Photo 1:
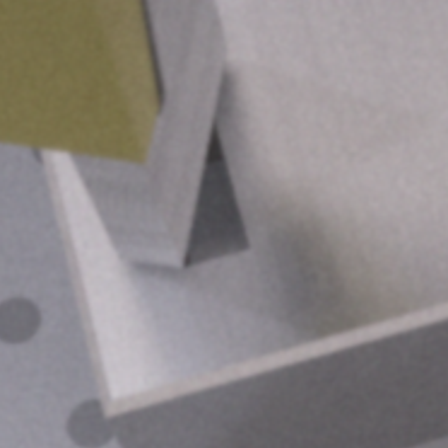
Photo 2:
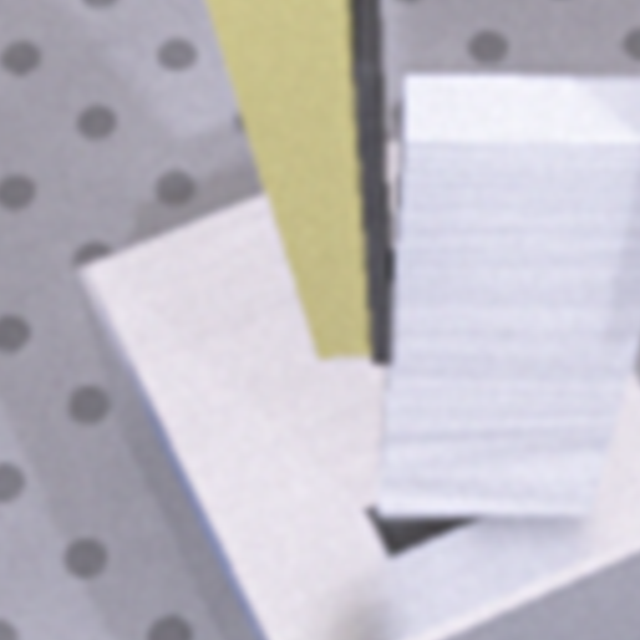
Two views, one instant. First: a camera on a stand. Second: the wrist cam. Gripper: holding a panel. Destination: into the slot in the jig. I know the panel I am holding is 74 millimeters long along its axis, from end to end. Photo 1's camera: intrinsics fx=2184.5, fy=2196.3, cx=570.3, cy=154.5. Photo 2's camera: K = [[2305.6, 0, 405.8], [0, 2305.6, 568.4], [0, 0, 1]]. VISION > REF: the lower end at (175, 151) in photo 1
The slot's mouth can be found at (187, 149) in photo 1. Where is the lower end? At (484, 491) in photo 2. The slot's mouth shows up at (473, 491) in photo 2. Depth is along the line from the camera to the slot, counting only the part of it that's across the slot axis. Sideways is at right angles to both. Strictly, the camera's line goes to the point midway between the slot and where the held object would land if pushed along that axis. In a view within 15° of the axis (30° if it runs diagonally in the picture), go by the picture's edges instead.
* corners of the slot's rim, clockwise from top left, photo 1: (126, 54), (191, 36), (250, 248), (182, 268)
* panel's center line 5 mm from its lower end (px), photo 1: (167, 131)
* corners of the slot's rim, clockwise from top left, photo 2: (363, 509), (555, 425), (583, 474), (389, 559)
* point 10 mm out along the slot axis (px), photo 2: (476, 453)
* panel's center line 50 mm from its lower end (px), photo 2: (523, 259)
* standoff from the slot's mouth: 1.7 mm
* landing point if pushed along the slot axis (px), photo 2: (483, 497)
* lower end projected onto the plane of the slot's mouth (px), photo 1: (177, 158)
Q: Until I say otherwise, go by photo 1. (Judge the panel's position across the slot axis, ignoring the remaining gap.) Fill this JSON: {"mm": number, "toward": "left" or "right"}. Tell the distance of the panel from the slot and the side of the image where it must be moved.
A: {"mm": 1.2, "toward": "right"}
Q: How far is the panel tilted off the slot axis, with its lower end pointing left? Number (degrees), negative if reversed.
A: -1
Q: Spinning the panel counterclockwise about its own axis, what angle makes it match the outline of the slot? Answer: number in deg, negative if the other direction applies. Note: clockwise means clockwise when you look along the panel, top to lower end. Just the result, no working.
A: +25
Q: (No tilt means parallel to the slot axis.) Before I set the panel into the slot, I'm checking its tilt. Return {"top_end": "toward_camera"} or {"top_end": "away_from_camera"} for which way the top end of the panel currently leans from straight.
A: {"top_end": "toward_camera"}
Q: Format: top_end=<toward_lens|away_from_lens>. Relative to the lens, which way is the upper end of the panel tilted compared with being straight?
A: top_end=toward_lens
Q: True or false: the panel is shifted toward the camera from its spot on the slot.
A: True
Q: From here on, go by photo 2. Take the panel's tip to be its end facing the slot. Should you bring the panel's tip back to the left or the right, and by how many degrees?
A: The right, 2°
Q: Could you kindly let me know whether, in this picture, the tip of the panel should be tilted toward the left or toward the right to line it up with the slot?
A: The tip should be tilted toward the right.
